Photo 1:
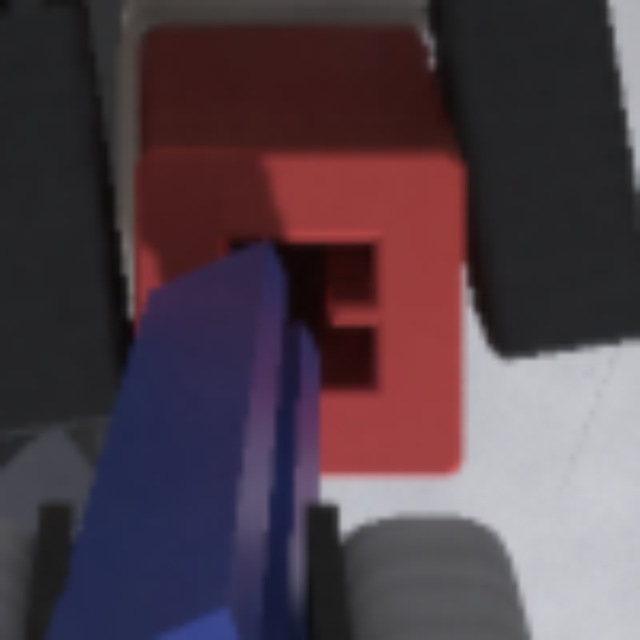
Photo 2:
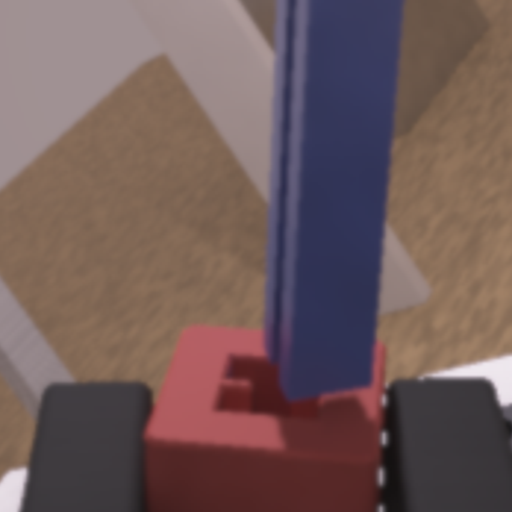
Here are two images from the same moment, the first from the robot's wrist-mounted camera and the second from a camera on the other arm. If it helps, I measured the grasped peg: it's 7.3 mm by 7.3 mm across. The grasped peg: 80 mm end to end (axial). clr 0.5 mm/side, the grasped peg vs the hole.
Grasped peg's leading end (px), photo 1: x=234, y=325
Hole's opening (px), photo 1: x=300, y=315
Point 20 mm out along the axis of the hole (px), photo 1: x=312, y=428
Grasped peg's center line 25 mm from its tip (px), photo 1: x=220, y=418
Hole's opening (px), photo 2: x=272, y=385
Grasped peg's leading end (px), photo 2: x=316, y=366
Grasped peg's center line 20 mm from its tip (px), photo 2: x=329, y=158
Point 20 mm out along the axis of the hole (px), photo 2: x=274, y=167
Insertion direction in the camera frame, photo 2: [0.00, 0.95, 0.31]
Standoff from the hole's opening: 2 mm
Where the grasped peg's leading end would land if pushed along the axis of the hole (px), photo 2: x=316, y=389
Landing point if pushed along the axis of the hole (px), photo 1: x=234, y=314
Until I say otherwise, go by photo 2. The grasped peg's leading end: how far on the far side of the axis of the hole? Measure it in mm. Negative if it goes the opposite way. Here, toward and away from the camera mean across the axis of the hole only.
0
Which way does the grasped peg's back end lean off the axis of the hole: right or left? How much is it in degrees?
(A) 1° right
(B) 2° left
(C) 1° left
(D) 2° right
D
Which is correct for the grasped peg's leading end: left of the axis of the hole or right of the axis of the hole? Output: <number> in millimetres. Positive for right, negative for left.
4
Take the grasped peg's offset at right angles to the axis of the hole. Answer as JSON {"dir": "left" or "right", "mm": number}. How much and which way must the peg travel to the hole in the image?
{"dir": "left", "mm": 4}
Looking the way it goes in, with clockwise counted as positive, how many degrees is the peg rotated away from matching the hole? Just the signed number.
-24
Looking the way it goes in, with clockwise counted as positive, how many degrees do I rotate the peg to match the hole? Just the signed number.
+24
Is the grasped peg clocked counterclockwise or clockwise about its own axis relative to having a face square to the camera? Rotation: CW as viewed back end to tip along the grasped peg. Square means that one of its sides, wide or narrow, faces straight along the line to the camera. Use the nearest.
Counterclockwise
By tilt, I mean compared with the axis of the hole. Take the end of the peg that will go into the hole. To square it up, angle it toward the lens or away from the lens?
Toward the lens
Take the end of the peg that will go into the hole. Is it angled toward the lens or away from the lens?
Away from the lens
